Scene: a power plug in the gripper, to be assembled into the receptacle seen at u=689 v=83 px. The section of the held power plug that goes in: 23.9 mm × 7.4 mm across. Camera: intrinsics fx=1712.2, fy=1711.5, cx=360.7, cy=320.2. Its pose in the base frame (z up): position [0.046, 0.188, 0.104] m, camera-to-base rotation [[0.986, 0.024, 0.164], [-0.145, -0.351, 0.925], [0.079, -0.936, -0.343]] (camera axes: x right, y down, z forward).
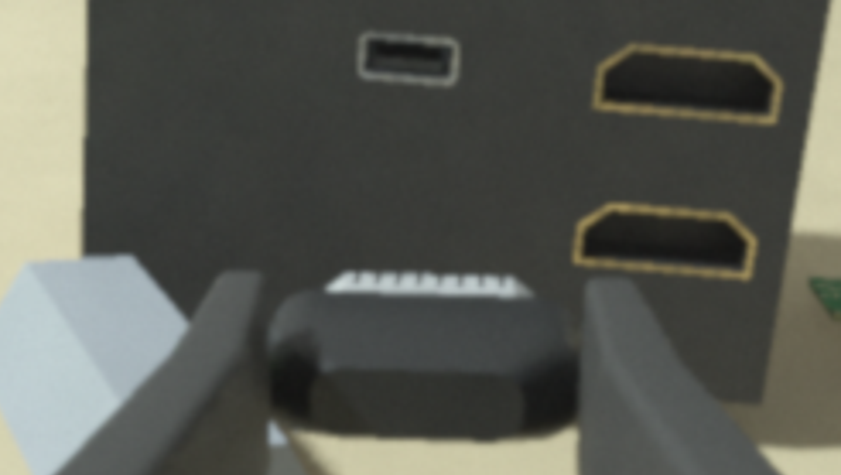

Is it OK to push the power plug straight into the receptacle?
Not yet. Tilt the power plug's back end 2° right and 3° toward the bottom of the picture, pivoting on its leading end. Twist it 4° clockwise, as seen from its back end. Move the power plug 36.6 mm right and 7.1 mm toward the top of the picture. Then slide it straight in.

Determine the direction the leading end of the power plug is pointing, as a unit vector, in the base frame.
[0.22, 0.97, -0.04]

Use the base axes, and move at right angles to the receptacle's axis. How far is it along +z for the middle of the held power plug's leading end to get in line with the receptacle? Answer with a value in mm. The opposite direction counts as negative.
10.0

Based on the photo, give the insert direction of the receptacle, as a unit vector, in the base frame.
[0.18, 0.98, 0.00]

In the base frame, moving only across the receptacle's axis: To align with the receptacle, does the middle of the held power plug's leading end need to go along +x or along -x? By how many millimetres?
+x, 35.3 mm

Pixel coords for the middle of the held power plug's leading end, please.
(429, 310)

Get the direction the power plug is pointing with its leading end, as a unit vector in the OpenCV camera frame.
[0.08, -0.30, 0.95]

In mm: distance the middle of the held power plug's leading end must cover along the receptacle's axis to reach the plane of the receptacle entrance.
Can't tell exactly when looking along the axis: roughly 63 to 89 mm. A look from the side would help.

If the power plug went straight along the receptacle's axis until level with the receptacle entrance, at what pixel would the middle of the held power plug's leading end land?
(430, 129)
